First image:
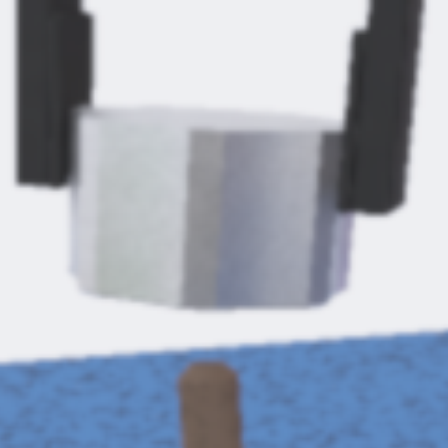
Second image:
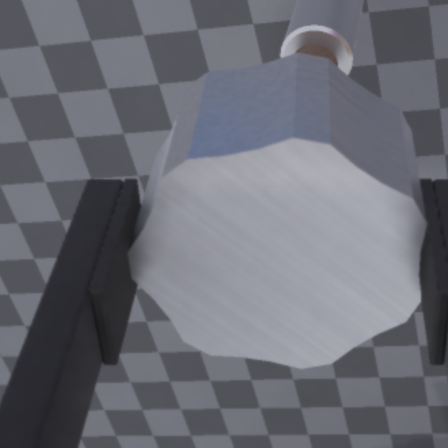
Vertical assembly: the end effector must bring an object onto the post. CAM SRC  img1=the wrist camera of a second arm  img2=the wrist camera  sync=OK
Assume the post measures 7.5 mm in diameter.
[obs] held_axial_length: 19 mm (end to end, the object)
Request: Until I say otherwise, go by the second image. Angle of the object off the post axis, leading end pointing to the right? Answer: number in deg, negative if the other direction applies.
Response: -6
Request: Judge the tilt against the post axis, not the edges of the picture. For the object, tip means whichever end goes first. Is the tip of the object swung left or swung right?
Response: It's swung left.
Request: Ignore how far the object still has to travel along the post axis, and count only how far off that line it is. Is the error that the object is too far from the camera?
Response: No
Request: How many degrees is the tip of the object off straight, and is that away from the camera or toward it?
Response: 3°, away from the camera
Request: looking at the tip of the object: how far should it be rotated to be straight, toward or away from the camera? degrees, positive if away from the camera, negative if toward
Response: -3°
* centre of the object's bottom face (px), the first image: (206, 286)
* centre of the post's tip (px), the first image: (207, 362)
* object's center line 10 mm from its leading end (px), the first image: (211, 198)
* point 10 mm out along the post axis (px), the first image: (201, 277)
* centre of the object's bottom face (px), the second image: (286, 166)
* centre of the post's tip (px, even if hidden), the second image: (295, 139)
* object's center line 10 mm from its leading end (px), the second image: (283, 214)
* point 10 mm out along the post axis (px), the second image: (284, 182)
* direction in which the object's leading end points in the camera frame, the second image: [0.00, -0.54, 0.84]
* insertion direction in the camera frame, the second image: [0.12, -0.56, 0.82]
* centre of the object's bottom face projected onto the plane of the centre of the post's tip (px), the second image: (295, 129)
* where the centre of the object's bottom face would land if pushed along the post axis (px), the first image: (211, 360)
